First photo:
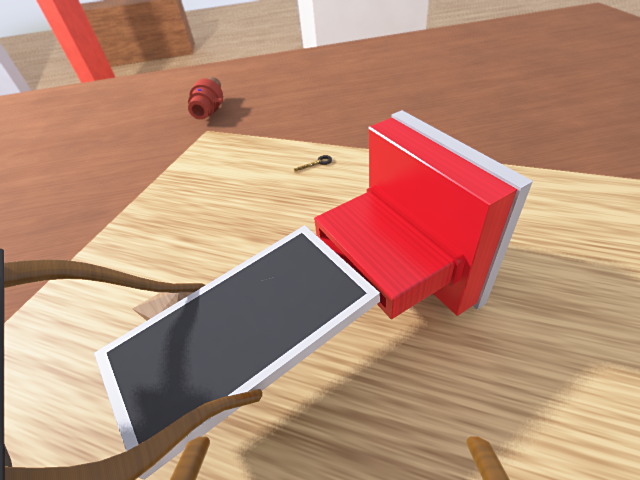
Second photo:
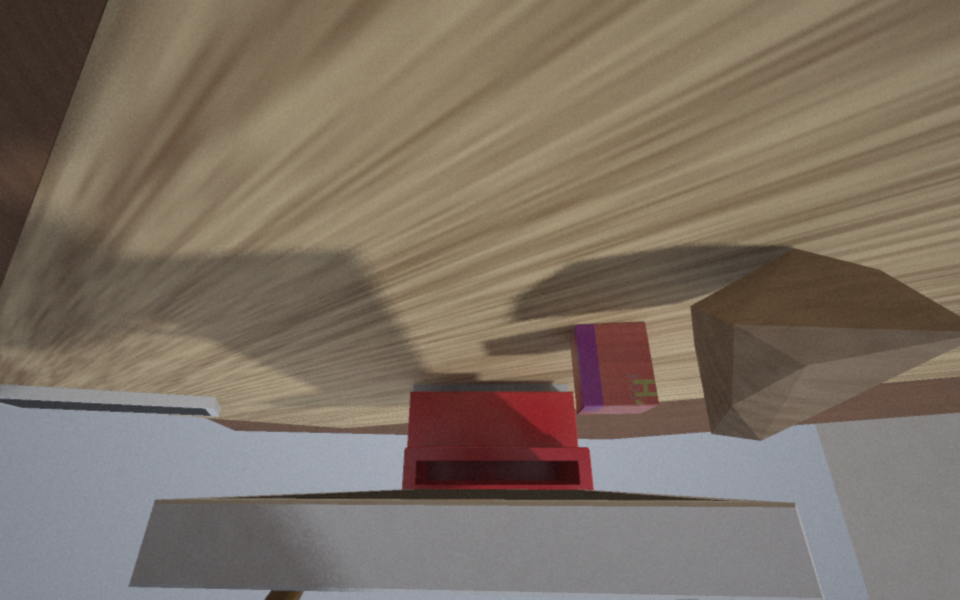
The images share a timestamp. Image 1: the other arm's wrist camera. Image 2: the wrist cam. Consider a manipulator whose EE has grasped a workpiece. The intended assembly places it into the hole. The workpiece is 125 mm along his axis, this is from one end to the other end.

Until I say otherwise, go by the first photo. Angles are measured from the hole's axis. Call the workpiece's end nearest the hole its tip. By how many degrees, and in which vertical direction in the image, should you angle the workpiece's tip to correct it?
5° down

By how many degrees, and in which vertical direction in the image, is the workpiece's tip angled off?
5° up

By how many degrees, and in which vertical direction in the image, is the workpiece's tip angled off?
5° up

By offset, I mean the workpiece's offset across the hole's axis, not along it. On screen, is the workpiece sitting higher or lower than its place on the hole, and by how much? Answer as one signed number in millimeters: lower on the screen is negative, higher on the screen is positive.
+4.9 mm

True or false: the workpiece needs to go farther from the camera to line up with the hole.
True

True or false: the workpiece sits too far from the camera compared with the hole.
False
